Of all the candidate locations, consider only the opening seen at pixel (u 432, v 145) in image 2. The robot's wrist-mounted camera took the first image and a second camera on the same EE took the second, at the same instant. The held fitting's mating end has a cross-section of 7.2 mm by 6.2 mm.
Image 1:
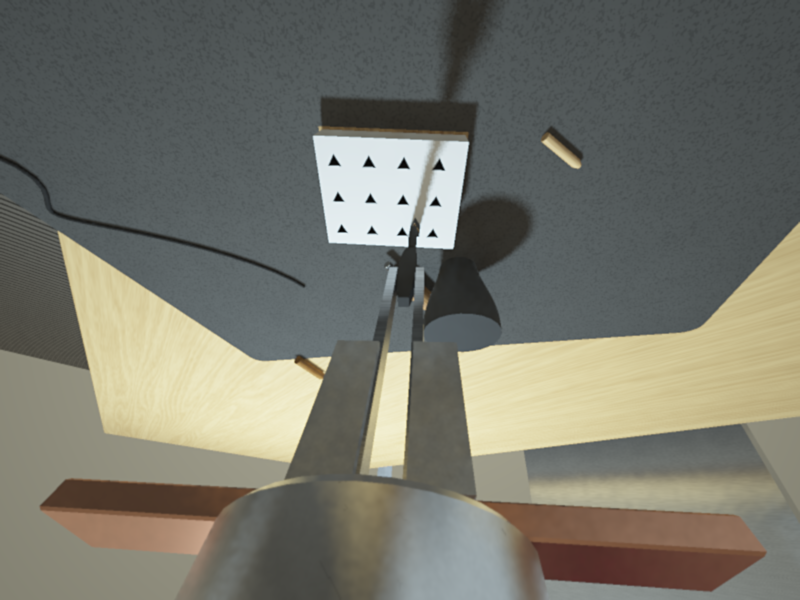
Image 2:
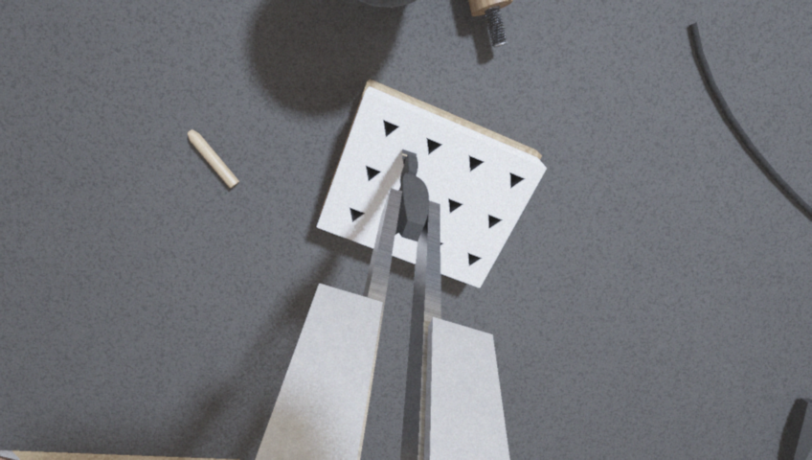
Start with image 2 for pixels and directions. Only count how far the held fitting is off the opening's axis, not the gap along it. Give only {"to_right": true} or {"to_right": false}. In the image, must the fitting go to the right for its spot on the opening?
{"to_right": true}
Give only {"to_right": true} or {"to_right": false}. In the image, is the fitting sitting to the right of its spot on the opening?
{"to_right": false}
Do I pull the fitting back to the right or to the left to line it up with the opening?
right
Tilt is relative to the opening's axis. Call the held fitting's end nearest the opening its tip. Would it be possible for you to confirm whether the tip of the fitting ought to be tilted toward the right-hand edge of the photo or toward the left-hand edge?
It ought to be tilted toward the right-hand edge.
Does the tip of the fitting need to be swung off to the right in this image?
Yes.
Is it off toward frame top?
No
